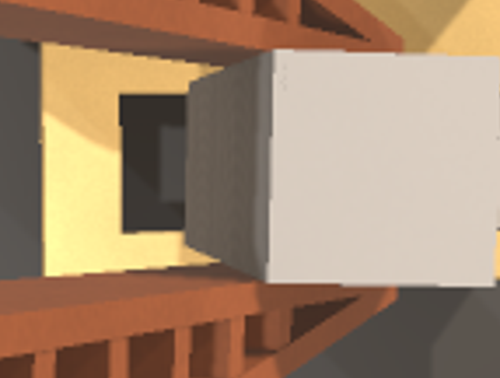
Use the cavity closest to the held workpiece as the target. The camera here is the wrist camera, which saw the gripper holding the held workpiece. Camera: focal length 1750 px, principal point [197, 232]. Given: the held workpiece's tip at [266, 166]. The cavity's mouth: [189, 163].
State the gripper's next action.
It's lined up and straight, so push it straight in.
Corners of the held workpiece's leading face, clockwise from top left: [188, 82], [348, 87], [344, 249], [183, 245]
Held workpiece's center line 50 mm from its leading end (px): [356, 168]
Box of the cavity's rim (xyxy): [119, 93, 258, 233]
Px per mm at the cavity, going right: 6.2

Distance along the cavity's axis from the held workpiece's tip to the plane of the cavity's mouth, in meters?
Unclear from nearly end-on: probably 0.0550 to 0.0840 m. A look from the side would settle it.
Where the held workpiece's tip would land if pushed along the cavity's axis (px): [189, 164]
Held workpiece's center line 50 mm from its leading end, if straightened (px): [356, 168]
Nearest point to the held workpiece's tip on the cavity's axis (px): [266, 164]
